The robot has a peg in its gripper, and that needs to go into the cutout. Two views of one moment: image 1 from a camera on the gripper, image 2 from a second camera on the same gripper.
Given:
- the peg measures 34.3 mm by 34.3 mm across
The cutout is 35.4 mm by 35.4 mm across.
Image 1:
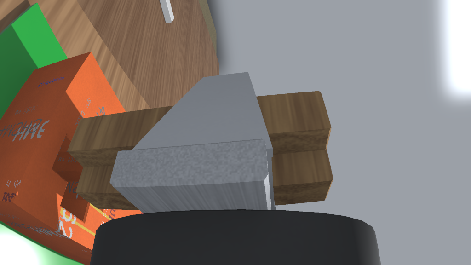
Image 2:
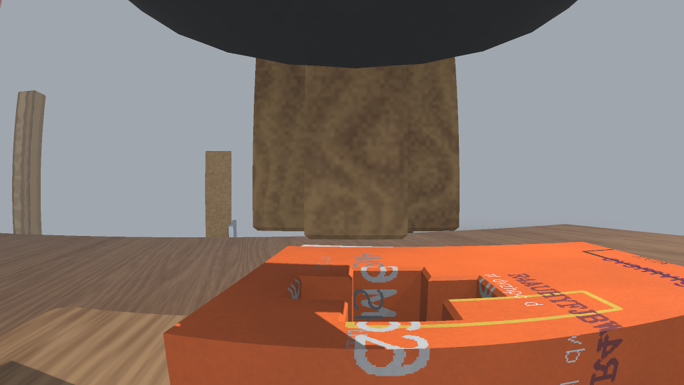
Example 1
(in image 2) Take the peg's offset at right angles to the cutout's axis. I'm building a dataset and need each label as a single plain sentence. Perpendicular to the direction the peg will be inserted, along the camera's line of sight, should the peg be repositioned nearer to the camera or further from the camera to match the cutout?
It should be repositioned nearer to the camera.
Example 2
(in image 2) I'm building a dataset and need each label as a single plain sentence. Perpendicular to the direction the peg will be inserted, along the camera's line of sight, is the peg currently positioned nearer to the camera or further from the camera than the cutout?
It is positioned further from the camera.
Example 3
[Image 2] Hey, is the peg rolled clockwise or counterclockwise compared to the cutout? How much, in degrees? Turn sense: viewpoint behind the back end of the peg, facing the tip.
1.6 deg counterclockwise
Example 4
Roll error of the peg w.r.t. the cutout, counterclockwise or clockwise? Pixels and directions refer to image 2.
Counterclockwise
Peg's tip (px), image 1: (97, 161)
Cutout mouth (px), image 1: (84, 175)
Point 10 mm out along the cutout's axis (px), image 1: (103, 175)
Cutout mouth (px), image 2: (392, 287)
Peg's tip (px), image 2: (356, 227)
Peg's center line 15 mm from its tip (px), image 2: (355, 144)
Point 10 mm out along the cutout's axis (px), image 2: (393, 231)
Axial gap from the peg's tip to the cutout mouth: 10.4 mm
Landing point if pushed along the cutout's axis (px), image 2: (355, 283)
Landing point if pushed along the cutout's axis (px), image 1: (78, 162)
